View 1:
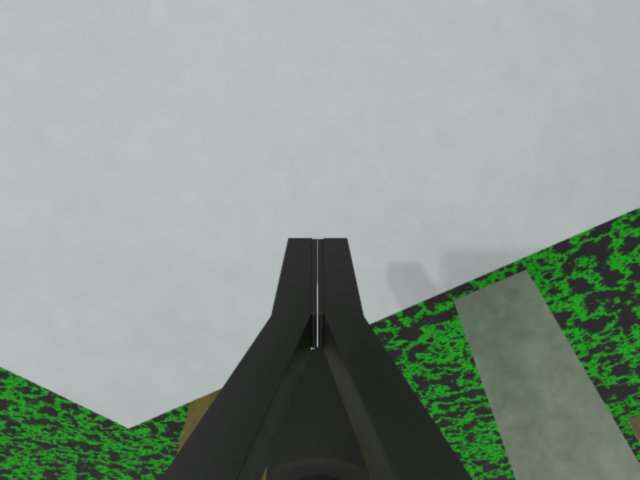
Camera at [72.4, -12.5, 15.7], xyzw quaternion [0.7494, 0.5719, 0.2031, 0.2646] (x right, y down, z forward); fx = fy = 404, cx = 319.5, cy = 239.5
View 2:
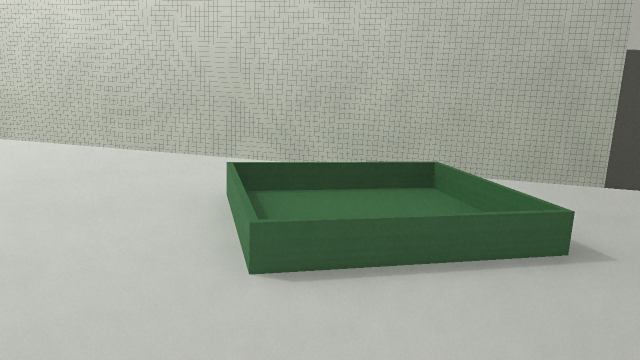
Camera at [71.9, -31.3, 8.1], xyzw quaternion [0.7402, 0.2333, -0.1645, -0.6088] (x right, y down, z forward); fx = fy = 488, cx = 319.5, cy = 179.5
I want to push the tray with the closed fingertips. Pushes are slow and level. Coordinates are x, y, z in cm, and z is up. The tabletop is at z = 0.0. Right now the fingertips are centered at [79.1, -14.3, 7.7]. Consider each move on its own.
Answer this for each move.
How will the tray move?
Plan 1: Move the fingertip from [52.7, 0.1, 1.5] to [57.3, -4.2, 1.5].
It slides along with almost no turn.
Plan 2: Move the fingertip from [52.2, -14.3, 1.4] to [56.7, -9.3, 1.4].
It slides along with almost no turn.
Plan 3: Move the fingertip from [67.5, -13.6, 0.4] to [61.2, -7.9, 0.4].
It slides along with almost no turn.
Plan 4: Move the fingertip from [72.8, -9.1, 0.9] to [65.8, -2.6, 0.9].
It slides, and turns counterclockwise by about 25° (seen from above).
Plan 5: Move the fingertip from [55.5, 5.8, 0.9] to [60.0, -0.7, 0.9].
It slides, and turns clockwise by about 10° (seen from above).
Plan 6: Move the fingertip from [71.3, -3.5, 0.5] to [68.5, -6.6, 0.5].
It slides, and turns clockwise by about 10° (seen from above).
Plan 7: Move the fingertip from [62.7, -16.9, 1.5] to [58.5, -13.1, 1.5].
It slides, and turns clockwise by about 15° (seen from above).
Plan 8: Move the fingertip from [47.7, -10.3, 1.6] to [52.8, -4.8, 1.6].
It slides, and turns clockwise by about 20° (seen from above).
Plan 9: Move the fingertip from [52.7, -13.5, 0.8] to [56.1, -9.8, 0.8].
It slides along with almost no turn.
